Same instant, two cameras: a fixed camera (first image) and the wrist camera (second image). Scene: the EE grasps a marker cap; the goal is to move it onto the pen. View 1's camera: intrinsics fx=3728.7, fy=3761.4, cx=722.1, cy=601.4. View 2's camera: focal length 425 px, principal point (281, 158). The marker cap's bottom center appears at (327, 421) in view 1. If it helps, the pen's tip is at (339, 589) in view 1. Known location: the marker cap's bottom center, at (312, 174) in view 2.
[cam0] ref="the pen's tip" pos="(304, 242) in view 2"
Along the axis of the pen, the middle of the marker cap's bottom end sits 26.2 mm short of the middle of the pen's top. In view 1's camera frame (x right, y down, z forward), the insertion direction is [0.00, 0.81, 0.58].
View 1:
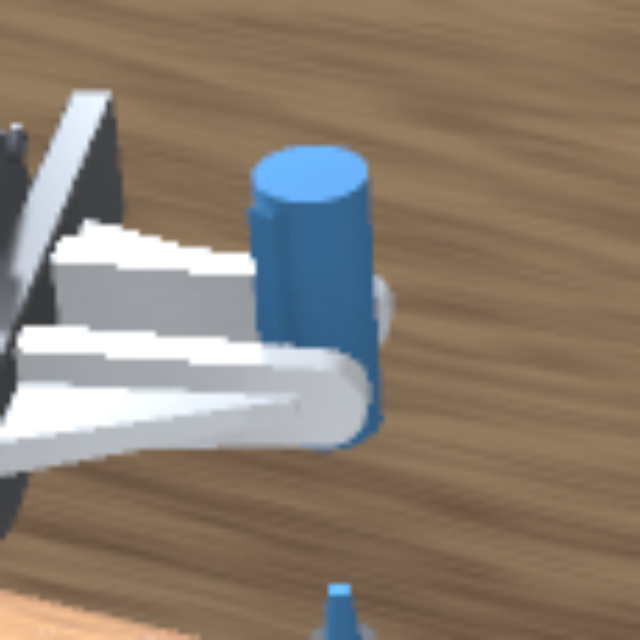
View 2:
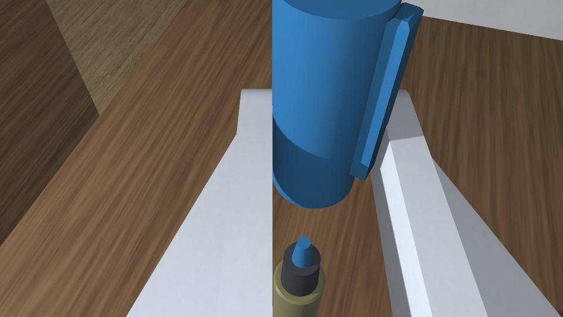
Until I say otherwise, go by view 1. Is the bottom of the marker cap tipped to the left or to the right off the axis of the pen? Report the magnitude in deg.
0°

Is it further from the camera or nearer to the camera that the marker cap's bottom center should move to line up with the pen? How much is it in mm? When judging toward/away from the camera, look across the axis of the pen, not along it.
0 mm
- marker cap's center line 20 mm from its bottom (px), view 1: (318, 286)
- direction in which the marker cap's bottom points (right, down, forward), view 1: [0.00, 0.81, 0.58]
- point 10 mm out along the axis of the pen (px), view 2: (306, 220)
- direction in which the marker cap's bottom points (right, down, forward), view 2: [-0.02, 0.61, 0.79]
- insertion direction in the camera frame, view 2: [-0.02, 0.61, 0.79]
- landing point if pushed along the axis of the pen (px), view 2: (304, 242)
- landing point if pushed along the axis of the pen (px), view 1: (339, 589)
